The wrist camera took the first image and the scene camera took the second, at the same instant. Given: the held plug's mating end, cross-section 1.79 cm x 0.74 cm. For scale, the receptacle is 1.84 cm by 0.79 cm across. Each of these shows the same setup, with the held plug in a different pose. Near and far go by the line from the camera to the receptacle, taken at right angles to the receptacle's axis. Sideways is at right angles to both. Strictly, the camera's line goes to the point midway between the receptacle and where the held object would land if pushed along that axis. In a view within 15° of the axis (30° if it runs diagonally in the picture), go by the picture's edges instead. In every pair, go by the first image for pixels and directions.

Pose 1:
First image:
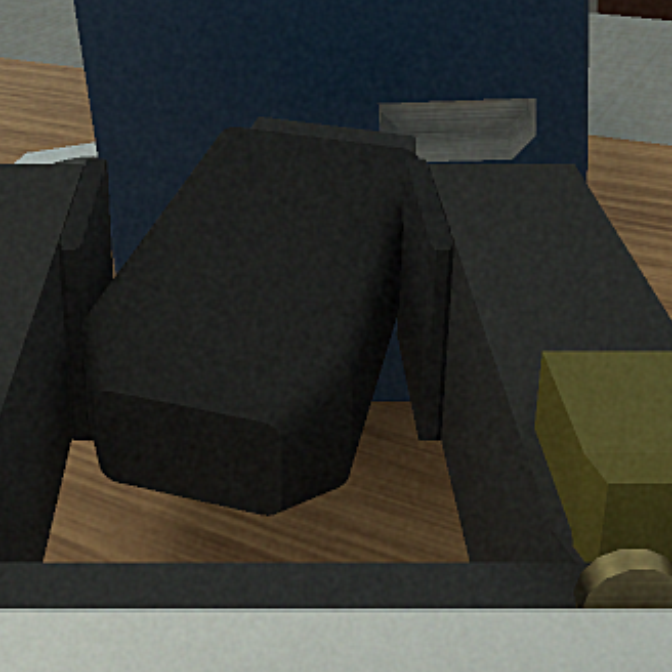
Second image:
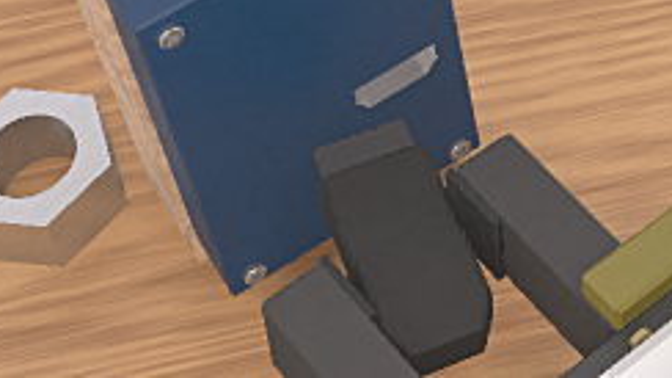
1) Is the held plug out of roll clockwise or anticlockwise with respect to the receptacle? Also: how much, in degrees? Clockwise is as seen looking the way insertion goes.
5.2 degrees clockwise

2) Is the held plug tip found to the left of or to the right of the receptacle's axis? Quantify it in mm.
14.0 mm left

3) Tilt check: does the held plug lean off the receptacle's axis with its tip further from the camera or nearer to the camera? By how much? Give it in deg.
1.0 degrees nearer

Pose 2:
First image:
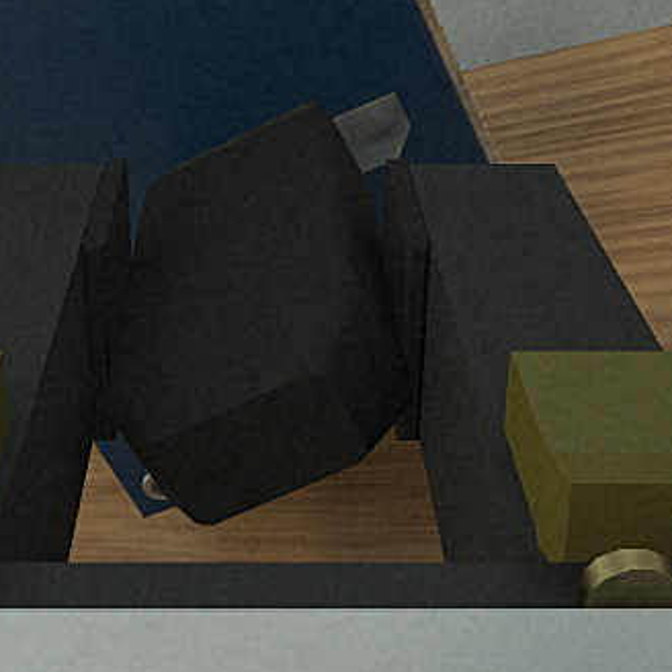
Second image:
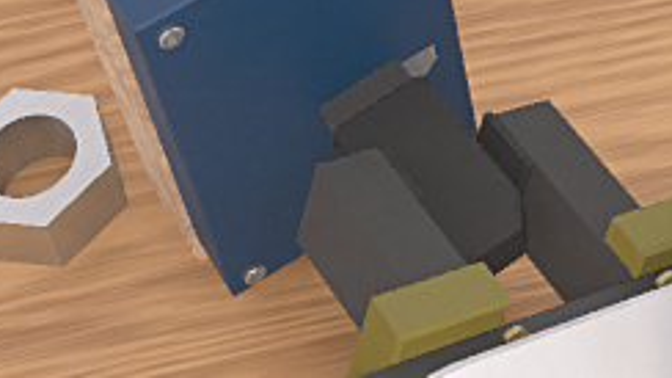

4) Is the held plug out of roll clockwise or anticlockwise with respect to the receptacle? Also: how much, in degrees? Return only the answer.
2.4 degrees anticlockwise

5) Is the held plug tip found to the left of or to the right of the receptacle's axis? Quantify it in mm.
8.6 mm left

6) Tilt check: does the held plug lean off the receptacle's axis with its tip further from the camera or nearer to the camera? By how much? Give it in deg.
2.8 degrees further

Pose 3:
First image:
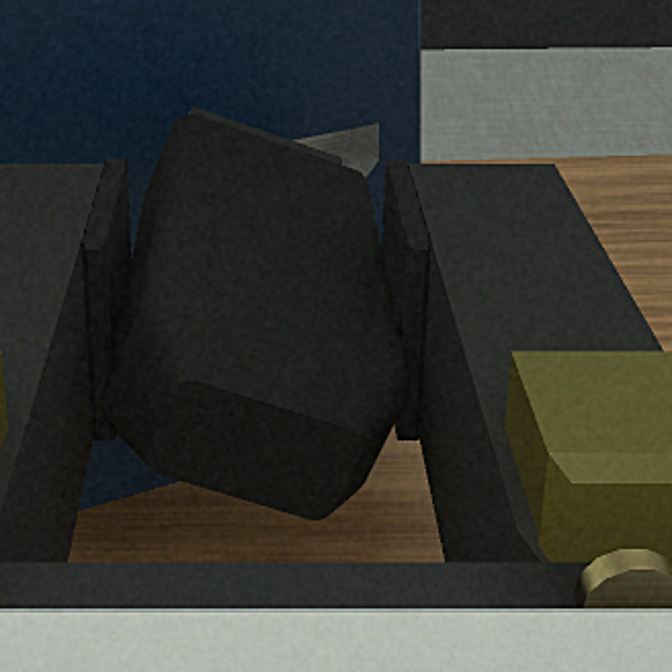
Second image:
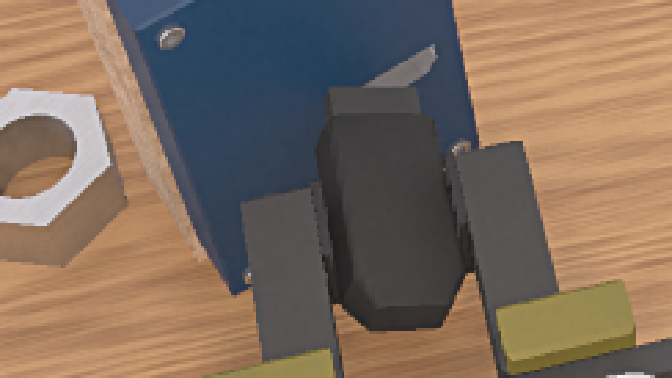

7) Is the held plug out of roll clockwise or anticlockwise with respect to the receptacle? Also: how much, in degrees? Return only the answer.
23.1 degrees clockwise

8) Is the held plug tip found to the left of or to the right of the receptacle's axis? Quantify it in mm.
3.8 mm left

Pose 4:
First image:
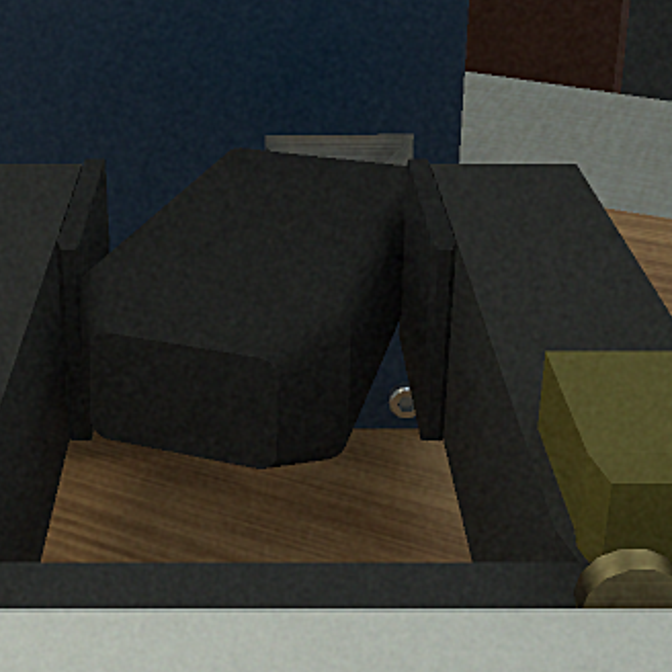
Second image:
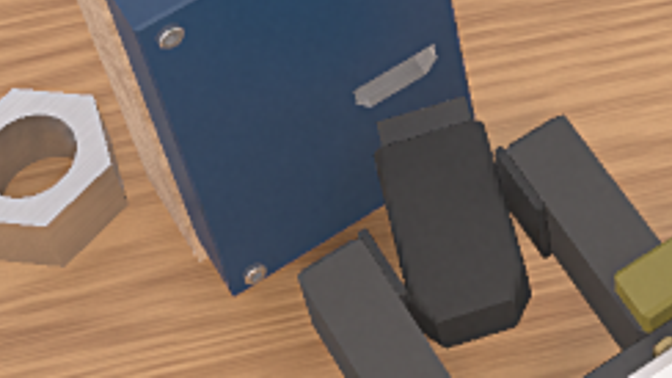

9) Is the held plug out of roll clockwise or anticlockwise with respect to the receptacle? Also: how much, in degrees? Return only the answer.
0.0 degrees

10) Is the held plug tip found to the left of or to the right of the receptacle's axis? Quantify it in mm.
0.6 mm left

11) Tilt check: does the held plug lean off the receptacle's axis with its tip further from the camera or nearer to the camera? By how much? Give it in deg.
9.7 degrees further

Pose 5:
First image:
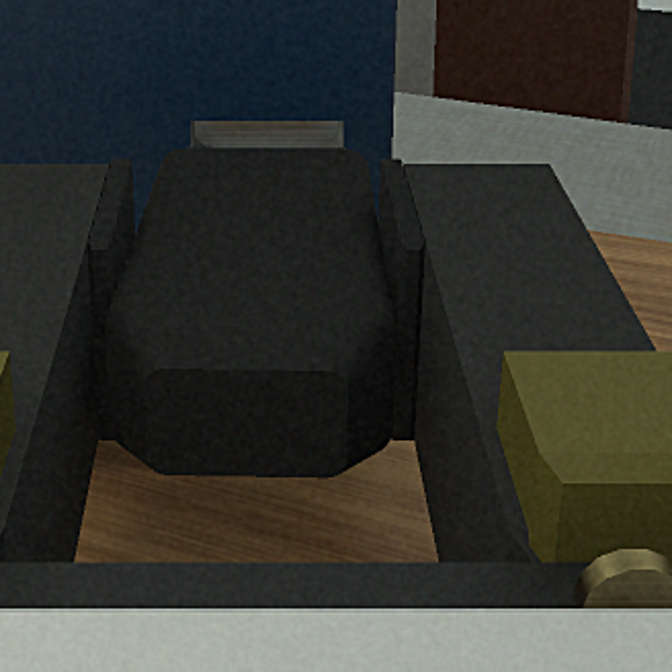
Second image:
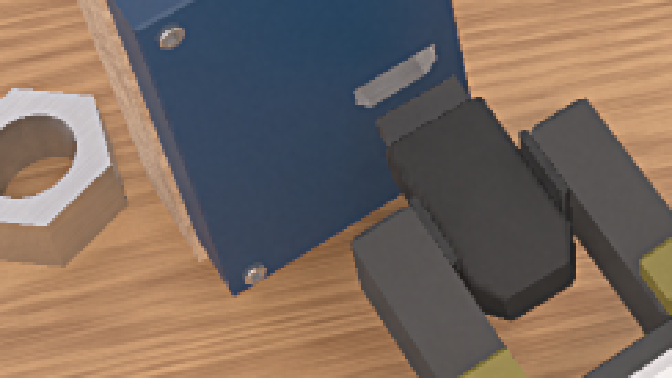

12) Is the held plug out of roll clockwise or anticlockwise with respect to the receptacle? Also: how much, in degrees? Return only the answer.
0.6 degrees anticlockwise

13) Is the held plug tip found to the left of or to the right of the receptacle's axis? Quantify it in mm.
0.1 mm left

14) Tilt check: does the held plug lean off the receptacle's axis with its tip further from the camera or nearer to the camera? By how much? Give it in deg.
0.6 degrees further
